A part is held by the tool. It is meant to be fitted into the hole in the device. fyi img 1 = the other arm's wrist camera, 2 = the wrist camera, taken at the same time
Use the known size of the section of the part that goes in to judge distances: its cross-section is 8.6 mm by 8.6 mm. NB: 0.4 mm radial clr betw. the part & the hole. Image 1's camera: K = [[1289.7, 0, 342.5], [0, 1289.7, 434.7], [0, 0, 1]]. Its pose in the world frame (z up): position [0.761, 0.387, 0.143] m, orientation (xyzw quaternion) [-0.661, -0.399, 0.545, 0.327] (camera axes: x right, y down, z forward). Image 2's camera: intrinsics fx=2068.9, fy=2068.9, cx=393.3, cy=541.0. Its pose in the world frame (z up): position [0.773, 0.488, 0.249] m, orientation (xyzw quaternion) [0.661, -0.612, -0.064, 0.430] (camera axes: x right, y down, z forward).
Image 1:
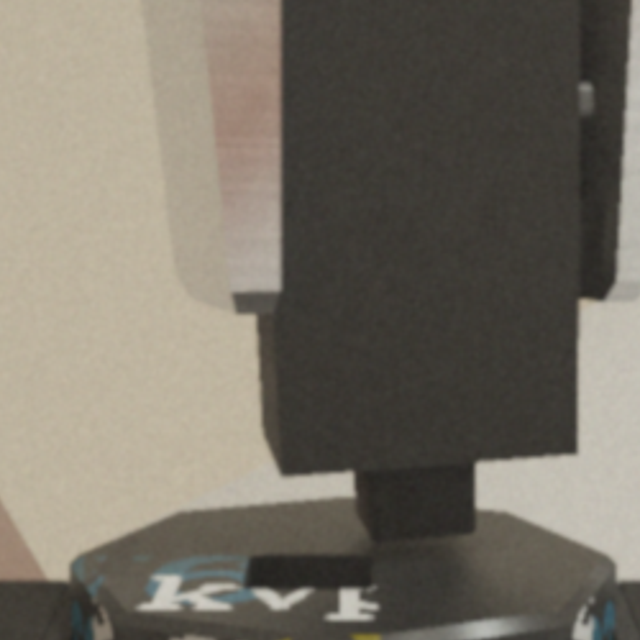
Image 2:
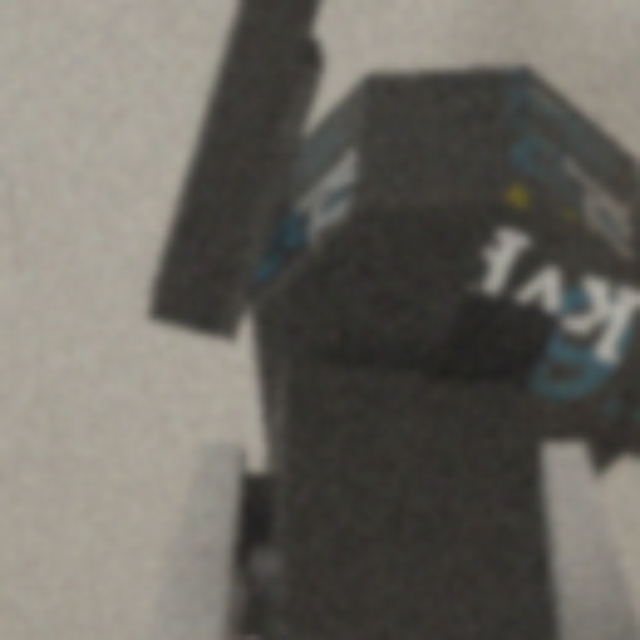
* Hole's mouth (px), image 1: (309, 571)
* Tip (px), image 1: (413, 523)
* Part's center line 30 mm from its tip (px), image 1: (403, 147)
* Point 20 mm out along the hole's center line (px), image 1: (308, 301)
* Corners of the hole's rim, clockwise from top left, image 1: (249, 554), (372, 554), (374, 590), (240, 590)
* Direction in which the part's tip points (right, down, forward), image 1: [0.04, 0.97, 0.23]
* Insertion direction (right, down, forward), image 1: [0.00, 0.99, 0.17]
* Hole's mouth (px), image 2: (501, 339)
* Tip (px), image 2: (385, 403)
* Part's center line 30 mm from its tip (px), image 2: (401, 591)
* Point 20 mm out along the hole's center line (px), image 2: (508, 463)
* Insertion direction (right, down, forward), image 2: [0.01, -0.63, 0.78]
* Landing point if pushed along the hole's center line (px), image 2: (385, 396)
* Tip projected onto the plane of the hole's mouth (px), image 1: (413, 537)
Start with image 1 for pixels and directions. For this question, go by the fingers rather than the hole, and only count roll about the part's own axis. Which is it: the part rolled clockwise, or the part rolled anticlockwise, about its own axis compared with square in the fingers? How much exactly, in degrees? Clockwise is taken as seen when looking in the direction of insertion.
Clockwise, 10°
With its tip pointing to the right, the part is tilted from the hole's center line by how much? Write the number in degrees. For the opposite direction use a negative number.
2
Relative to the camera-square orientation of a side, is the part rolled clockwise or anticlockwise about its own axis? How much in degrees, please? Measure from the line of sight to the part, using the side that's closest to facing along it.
Anticlockwise, 11°
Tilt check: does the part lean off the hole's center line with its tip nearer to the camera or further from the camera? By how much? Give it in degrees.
Further, 3°
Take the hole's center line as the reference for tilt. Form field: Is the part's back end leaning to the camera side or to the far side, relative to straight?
The back end leans 3° to the camera side.
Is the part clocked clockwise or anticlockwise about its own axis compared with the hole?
Anticlockwise
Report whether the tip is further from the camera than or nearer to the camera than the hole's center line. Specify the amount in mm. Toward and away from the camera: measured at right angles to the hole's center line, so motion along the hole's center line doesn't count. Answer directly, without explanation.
Further, 10.2 mm
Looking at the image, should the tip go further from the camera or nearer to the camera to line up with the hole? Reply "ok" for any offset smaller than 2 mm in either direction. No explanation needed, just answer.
Nearer
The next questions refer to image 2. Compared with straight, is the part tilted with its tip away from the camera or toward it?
It's tilted with its tip away from the camera.
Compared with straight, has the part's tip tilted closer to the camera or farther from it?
Farther from the camera.
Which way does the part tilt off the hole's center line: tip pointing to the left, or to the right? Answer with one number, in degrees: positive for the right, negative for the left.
-3
